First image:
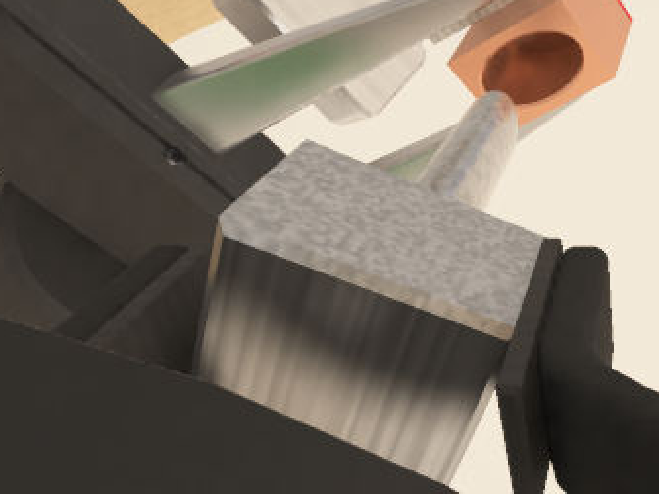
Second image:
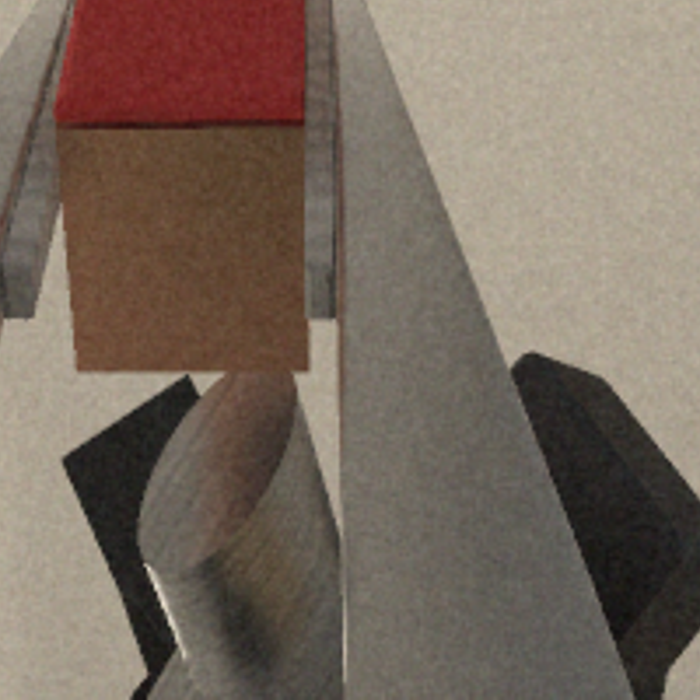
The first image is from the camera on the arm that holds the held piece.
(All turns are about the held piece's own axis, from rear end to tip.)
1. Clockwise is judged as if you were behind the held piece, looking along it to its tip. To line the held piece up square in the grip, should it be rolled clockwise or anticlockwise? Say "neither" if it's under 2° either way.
anticlockwise
